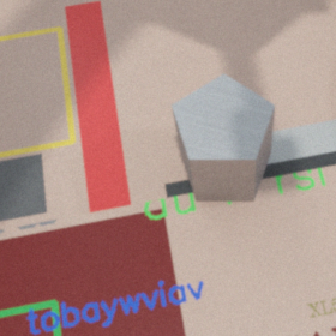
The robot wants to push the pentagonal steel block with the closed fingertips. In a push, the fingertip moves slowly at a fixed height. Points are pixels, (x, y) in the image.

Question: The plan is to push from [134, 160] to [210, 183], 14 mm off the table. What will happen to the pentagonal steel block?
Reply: It slides, and turns counterclockwise by about 35° (seen from above).
